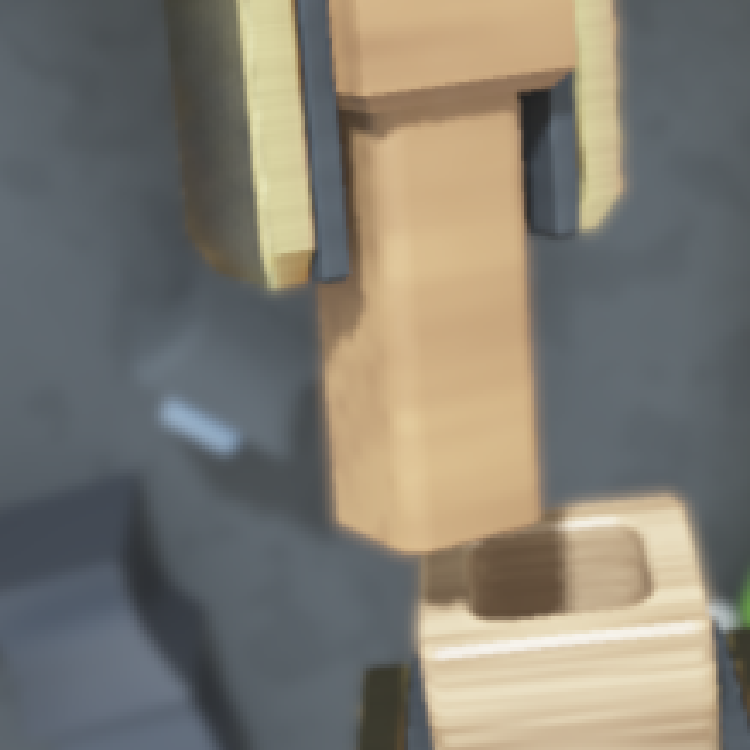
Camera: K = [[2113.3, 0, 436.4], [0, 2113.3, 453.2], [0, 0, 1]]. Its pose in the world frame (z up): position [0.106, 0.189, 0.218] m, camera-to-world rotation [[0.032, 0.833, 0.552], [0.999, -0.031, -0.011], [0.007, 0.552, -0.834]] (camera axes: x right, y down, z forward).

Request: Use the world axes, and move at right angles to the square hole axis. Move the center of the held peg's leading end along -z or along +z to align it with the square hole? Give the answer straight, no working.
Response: -z

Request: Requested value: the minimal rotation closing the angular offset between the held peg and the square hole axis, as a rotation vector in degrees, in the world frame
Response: [-1, 9, 3]

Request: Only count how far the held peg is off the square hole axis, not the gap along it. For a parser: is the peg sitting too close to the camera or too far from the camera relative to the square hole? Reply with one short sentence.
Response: It is too close to the camera.

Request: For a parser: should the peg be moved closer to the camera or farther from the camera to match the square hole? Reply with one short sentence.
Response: It should be moved farther from the camera.

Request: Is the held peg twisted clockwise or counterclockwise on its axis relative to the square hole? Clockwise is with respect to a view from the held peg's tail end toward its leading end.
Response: counterclockwise

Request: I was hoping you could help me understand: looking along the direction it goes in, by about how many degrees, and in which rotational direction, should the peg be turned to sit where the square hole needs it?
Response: 33.3° clockwise

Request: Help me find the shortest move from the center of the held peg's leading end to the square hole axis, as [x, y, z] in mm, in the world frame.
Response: [-0.2, 6.3, -2.9]

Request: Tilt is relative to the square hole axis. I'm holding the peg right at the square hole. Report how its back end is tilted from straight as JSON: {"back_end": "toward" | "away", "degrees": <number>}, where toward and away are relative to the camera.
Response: {"back_end": "away", "degrees": 9.1}

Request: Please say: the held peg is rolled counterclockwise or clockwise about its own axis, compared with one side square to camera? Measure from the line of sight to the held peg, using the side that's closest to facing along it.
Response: counterclockwise

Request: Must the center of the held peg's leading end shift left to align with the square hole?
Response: no

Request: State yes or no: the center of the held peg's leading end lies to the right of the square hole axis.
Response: no

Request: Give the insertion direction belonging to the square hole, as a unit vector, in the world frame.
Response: [0.99, 0.09, 0.14]

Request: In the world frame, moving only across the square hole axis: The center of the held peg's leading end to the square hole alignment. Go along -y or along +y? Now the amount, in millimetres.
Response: +y, 6.3 mm

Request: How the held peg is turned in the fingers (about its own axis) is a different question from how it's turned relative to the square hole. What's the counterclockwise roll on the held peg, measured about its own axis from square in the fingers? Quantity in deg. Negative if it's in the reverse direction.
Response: 0.0

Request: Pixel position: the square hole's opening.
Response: [557, 568]

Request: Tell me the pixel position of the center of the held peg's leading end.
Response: [438, 522]

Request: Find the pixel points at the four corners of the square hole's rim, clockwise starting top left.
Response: [466, 535], [639, 516], [656, 602], [469, 623]

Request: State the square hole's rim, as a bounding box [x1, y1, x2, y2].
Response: [466, 516, 656, 623]

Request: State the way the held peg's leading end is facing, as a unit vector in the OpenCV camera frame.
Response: [0.07, 0.96, 0.28]

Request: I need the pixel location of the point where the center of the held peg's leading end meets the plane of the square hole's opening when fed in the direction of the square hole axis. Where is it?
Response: [449, 604]

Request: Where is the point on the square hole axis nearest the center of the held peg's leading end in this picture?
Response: [548, 486]
